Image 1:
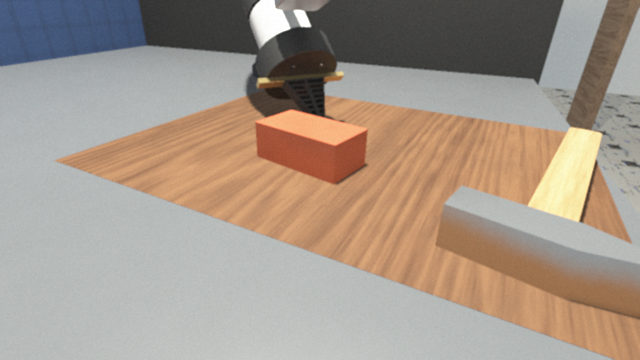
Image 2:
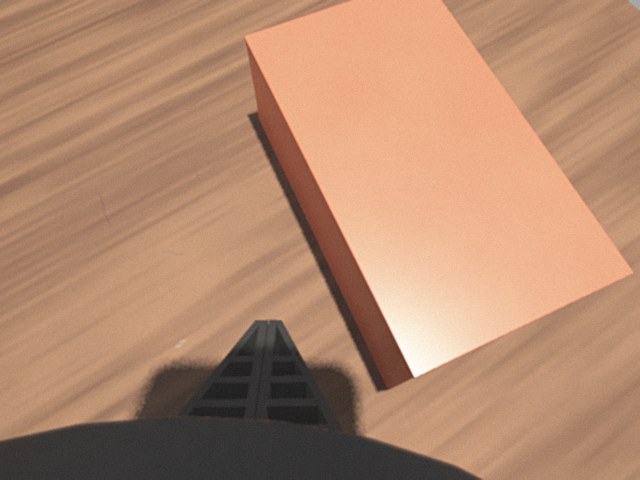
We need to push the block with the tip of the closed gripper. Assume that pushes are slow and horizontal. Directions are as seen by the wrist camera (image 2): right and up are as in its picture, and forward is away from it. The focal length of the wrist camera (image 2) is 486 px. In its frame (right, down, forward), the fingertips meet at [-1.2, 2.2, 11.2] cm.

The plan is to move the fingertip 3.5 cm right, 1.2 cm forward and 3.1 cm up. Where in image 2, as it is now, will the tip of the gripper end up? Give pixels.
[412, 204]

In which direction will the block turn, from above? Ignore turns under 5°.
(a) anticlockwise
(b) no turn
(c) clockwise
a
